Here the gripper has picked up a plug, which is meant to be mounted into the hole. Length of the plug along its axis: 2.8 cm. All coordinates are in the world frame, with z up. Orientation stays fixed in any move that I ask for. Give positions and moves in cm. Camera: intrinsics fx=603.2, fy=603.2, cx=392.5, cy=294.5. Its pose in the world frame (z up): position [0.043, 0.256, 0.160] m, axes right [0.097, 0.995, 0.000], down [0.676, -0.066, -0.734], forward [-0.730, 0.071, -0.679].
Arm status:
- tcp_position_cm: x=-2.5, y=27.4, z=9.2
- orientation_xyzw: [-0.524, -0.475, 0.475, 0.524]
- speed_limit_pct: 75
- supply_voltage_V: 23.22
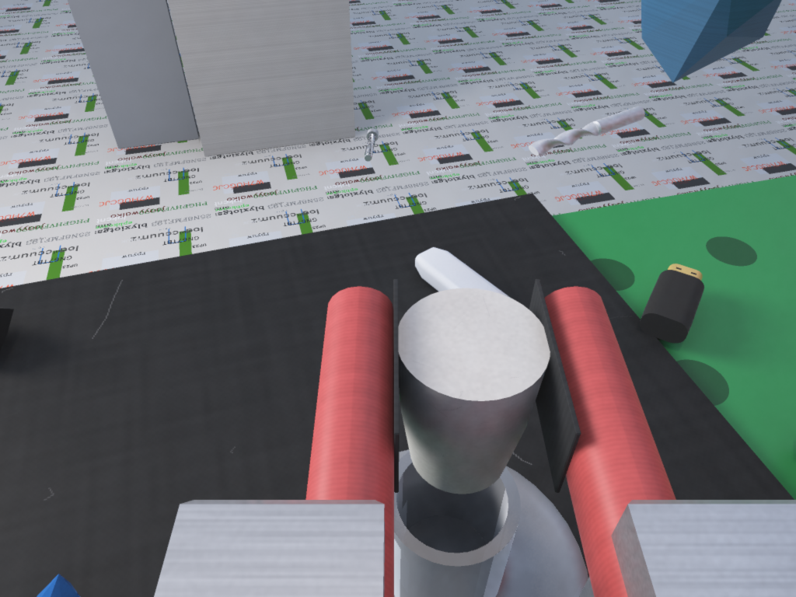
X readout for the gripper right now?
-2.5 cm
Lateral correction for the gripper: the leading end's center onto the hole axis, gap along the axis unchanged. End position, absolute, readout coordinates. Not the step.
x=-2.5, y=27.4, z=9.2
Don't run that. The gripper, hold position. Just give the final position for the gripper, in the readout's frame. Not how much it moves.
x=-2.5, y=27.4, z=9.2
